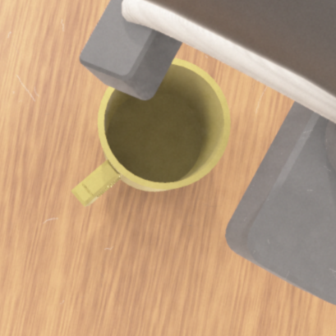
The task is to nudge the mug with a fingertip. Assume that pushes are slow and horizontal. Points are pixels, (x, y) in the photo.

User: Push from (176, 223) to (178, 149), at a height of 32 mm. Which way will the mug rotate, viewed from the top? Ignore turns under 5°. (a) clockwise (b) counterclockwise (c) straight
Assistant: b
